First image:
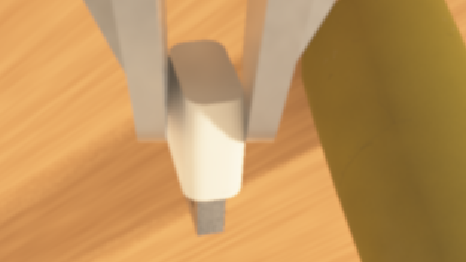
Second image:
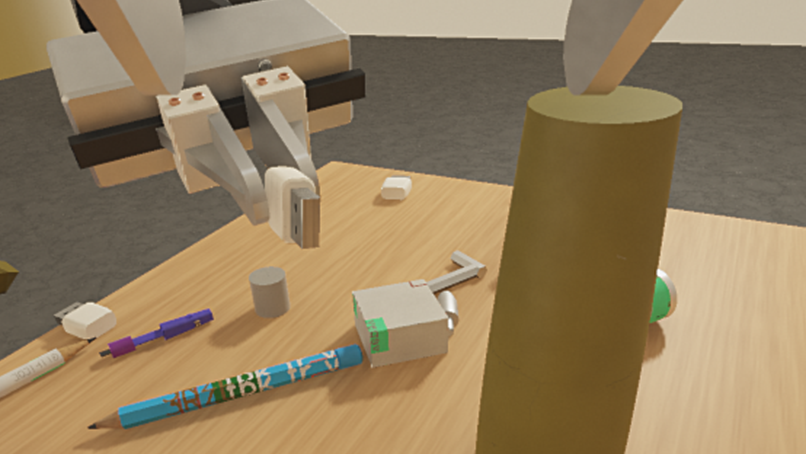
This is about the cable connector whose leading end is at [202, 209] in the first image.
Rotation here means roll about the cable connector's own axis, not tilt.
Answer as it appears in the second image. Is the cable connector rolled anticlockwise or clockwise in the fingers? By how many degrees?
12 degrees clockwise
